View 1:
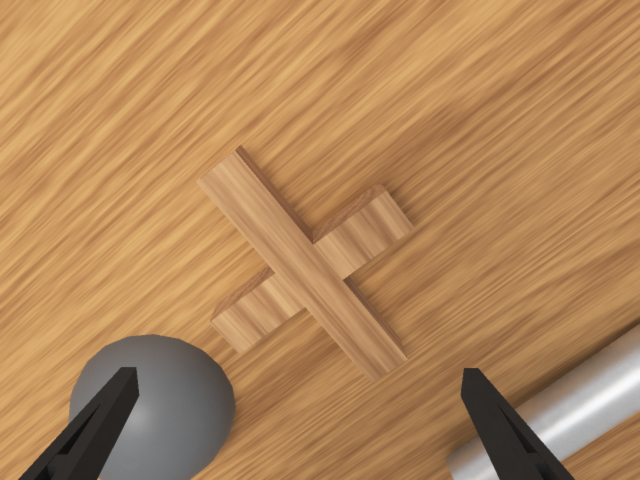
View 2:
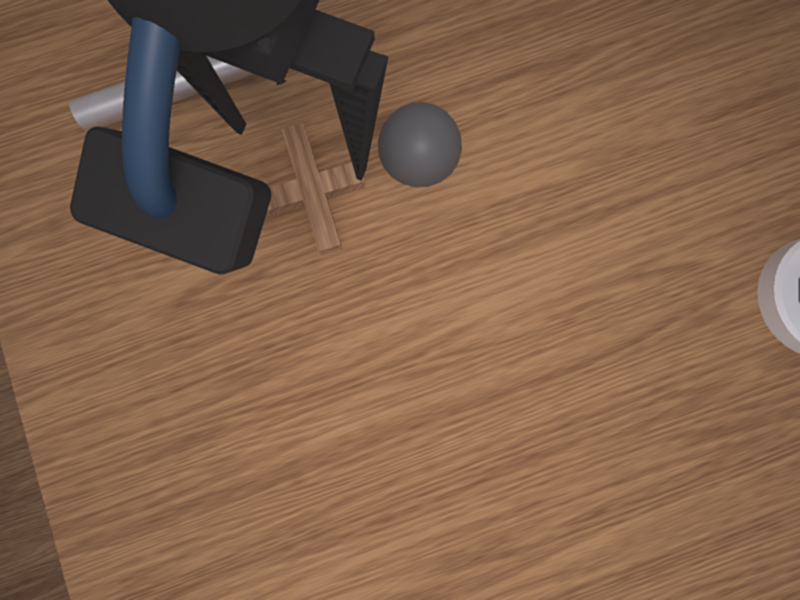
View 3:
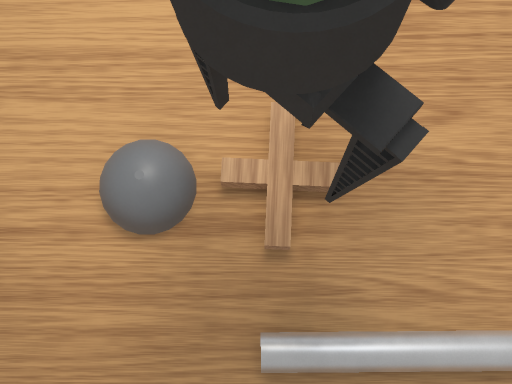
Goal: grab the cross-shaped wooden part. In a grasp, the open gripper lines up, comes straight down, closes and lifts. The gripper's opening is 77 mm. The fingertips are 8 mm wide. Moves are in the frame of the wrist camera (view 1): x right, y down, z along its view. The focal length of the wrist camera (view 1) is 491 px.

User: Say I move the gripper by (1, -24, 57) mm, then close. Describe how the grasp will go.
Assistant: It's held firmly, and lifts cleanly.

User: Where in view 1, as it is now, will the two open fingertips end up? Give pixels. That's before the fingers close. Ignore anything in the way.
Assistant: (201, 265) and (419, 267)

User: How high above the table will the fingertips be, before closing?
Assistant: 8 mm
